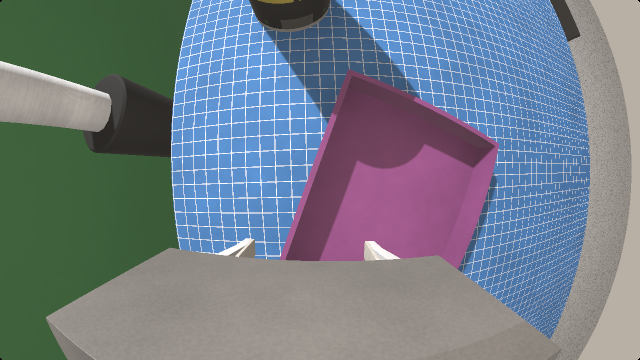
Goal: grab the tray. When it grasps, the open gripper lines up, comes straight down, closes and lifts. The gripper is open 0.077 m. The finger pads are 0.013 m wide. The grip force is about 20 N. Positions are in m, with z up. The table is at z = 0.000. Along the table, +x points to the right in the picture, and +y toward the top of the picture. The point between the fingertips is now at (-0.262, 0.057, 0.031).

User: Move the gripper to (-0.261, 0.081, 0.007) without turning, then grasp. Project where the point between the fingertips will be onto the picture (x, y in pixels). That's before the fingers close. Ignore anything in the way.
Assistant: (311, 209)

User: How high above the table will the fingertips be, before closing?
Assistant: 0.007 m

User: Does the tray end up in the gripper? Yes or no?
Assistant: Yes

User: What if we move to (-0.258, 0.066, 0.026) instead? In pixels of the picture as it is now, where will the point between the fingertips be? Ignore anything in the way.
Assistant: (315, 234)

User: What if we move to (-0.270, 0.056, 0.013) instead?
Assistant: (299, 242)

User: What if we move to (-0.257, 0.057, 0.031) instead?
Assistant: (317, 249)
